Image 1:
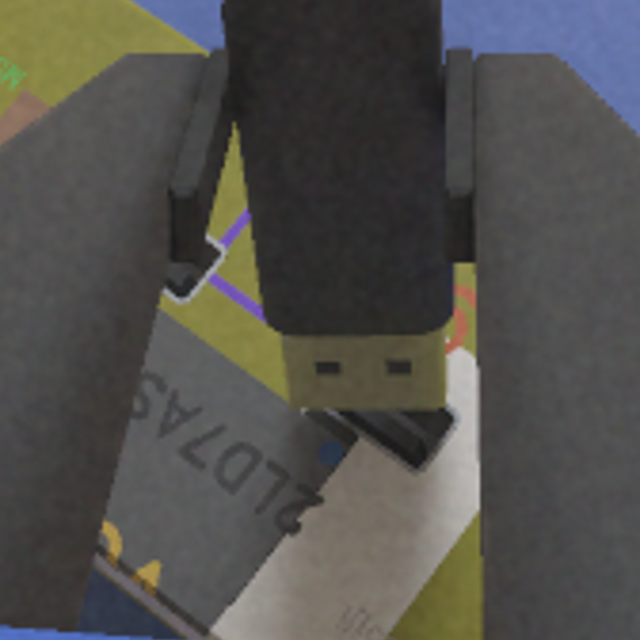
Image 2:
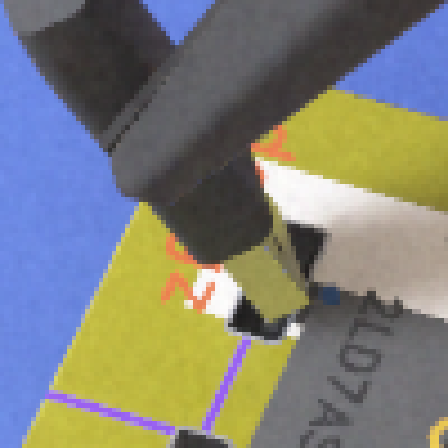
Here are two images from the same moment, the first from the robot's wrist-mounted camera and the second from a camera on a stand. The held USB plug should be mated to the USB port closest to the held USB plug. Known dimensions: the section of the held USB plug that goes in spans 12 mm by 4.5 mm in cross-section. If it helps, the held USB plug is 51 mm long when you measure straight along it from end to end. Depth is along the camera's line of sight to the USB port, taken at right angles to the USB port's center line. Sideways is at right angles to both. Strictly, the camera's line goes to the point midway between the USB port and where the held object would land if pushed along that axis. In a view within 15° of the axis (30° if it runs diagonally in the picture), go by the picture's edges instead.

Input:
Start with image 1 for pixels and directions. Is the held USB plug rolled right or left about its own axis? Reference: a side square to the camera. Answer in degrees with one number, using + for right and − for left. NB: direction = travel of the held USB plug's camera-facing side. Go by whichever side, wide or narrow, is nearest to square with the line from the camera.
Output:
-6

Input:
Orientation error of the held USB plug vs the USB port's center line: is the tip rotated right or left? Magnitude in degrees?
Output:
left, 10°

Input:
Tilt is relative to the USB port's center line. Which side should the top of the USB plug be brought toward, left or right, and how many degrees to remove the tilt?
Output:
Left, 10°

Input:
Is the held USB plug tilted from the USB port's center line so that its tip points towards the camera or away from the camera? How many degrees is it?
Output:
towards, 12°

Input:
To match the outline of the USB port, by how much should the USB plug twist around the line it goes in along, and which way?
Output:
Clockwise, 38°.
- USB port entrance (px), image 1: x=374, y=398
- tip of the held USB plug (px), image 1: x=368, y=386
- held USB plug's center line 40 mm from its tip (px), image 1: x=335, y=38
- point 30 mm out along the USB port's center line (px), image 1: x=312, y=253
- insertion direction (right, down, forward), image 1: [0.11, 0.53, 0.84]
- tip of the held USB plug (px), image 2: x=273, y=264
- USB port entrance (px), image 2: x=277, y=280
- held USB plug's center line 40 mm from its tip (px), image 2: x=90, y=36
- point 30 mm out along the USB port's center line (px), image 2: x=234, y=105
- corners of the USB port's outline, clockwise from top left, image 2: x=277, y=219, x=328, y=233, x=277, y=343, x=226, y=328
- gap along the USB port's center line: 3 mm
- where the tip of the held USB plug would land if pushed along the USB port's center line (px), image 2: x=277, y=280
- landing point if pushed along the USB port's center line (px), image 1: x=373, y=398
